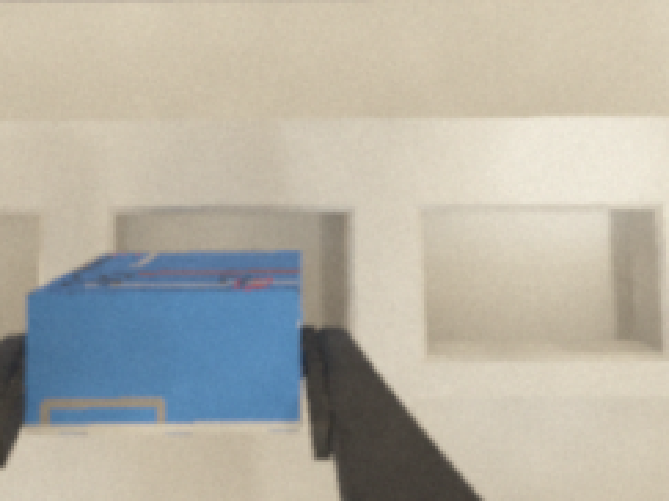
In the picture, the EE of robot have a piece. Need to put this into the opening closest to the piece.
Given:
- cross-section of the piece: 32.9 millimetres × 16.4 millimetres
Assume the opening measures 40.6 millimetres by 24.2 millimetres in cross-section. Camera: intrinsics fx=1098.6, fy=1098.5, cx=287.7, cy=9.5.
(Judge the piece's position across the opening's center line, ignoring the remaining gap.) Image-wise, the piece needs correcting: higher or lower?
Higher
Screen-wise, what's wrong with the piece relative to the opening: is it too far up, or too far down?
It's too far down on the screen.
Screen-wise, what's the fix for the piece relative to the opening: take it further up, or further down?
Take it further up on the screen.
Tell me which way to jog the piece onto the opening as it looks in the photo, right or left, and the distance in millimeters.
Right, 4 millimeters
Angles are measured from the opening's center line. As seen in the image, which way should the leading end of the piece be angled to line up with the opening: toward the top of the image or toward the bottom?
bottom
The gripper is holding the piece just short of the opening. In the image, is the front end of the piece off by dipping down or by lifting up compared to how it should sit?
up
